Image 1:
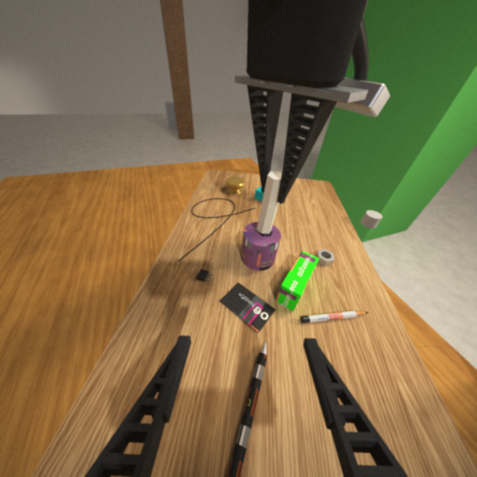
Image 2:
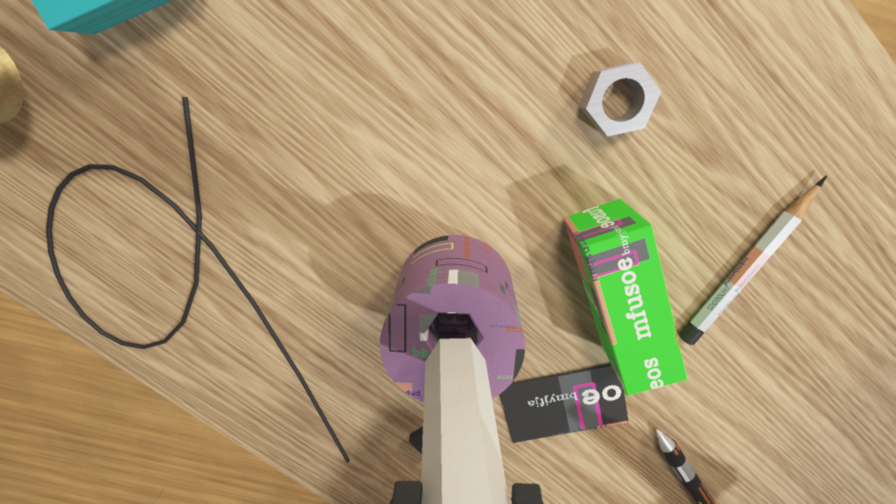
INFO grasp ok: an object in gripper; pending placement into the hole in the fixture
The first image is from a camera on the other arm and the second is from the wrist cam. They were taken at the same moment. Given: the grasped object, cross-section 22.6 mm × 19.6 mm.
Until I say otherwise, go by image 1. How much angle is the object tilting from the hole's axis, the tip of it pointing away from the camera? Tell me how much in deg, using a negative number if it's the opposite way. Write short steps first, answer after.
If it were straight, the object would be seen about 52° from end-on
It's seen about 49° from end-on
Its back end leans 52 - 49 = 3° closer to the camera, so its tip points farther from the camera
Answer: +3
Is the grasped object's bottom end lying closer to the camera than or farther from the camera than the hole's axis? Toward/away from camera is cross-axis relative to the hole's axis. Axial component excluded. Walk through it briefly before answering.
Image 1: tip at [264, 229], hole at [265, 231]
Image 2: tip at [455, 360], hole at [452, 336]
Let g be the gap along the axis, d the offset away from image 1's camera, and s the offset to the right in image 1
s ≈ -2.4 mm
In image 1 it looks 4.0 mm out along the axis: 0.77 g + 0.63 d = 4.0
In image 2 it looks 9.0 mm out along the axis: 0.53 g - 0.61 d - 0.59 s = 9.0
Solving: g = 9.0 mm, d = -4.6 mm
Answer: closer
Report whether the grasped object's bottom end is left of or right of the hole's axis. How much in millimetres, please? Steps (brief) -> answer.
Tip at [264, 229], hole at [265, 231]
Gap along the axis ≈ 8.9 mm
Pushed straight in, it lands at [263, 233]
Its miss has a component of 1.6 px left
Scale that way ≈ 0.66 px/mm
Offset = 1.6 / 0.66 = 2.4 mm
Answer: left, 2.4 mm
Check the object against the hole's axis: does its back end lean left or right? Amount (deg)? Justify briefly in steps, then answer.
Tip at [264, 229]
50 mm back along its center line: [270, 201]
If it were straight, that would be at [269, 199]
The difference has a component of 1.4 px right
At about 0.77 px/mm, that's 1.4 / 0.77 = 1.8 mm
Its back end leans asin(1.8 / 50) = 2° that way, so its tip points left
Answer: right, 2°
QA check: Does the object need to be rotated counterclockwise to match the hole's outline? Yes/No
No
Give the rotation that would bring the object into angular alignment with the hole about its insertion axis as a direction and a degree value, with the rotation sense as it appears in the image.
clockwise 3 deg
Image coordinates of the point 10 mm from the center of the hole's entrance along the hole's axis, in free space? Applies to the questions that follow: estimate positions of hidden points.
[266, 226]
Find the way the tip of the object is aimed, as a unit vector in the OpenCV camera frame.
[-0.08, 0.70, 0.71]
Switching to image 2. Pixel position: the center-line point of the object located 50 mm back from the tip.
[462, 468]
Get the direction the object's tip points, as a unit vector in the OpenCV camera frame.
[-0.02, -0.38, 0.93]
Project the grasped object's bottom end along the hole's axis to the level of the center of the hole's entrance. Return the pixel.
[455, 347]
